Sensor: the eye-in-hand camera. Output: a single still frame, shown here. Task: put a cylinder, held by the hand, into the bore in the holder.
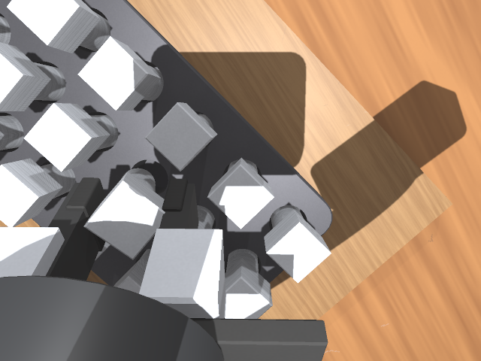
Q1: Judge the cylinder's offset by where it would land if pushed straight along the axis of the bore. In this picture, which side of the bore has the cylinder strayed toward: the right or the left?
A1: It has strayed toward the left.

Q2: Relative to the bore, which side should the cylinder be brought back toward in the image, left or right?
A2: Right

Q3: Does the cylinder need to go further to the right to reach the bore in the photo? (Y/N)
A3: Y

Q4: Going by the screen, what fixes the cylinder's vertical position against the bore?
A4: Bring it higher

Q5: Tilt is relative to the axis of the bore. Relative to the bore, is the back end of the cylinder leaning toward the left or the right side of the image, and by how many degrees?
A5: Toward the right side, 15 degrees

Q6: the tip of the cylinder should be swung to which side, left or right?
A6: right

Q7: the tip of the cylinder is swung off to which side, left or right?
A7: left
